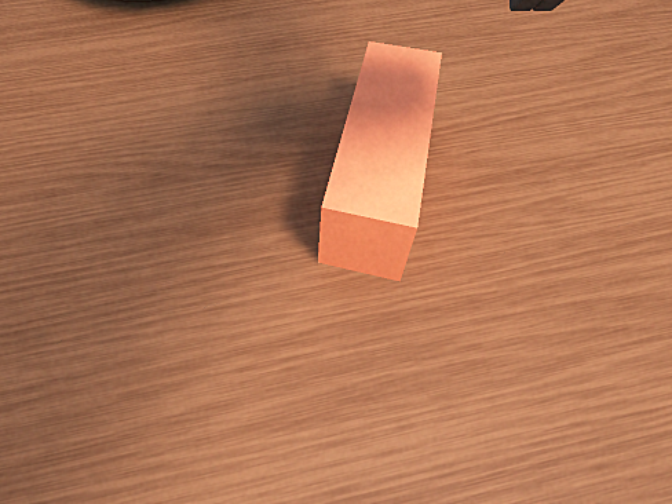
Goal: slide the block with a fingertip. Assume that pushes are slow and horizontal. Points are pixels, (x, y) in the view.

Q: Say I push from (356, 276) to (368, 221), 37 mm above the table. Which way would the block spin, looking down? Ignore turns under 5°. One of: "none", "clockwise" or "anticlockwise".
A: none
